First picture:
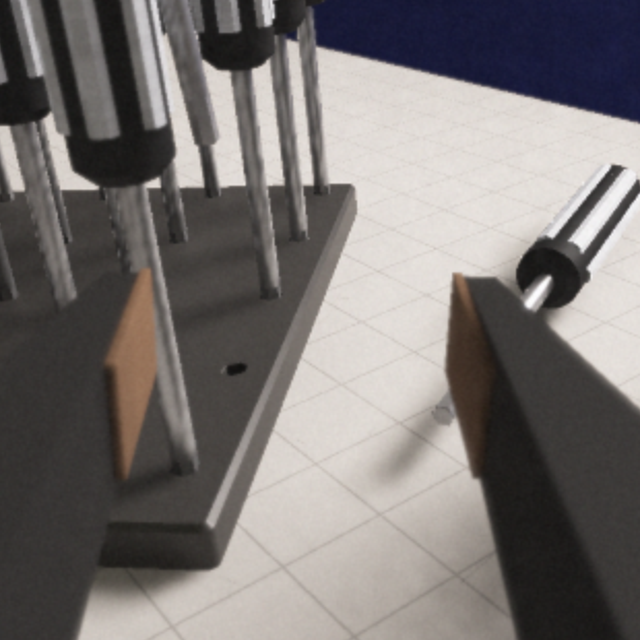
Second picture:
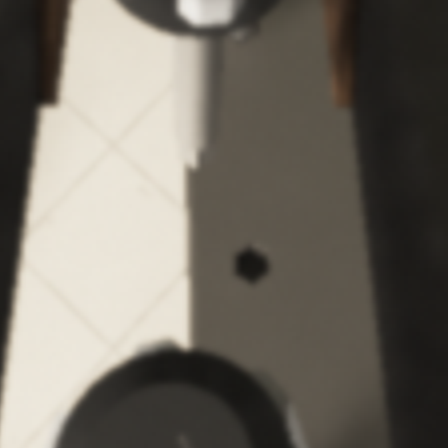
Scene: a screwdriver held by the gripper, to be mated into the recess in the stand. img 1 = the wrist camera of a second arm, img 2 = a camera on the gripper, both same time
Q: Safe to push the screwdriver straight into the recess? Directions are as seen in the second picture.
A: Not yet. Tilt the screwdriver's back end 5 degrees left, pivoting on its leading end. Roll it 2 degrees counterclockwise, as seen from its back end. Move the screwdriver 4 mm right and 4 mm toward the bottom of the picture. Then guide it straight in.
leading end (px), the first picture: [208, 142]
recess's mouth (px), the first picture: [234, 368]
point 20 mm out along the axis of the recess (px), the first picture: [223, 295]
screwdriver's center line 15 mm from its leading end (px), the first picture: [190, 72]
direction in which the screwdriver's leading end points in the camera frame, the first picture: [0.16, 0.87, 0.46]
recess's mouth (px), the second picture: [252, 263]
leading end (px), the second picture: [196, 148]
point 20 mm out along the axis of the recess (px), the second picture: [244, 239]
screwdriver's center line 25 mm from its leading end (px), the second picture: [197, 93]
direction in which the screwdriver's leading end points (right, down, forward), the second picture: [-0.07, 0.41, 0.91]
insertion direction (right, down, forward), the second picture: [0.02, 0.41, 0.91]
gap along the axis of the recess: 58 mm
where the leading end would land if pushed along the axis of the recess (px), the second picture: [228, 236]
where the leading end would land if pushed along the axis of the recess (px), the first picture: [244, 378]
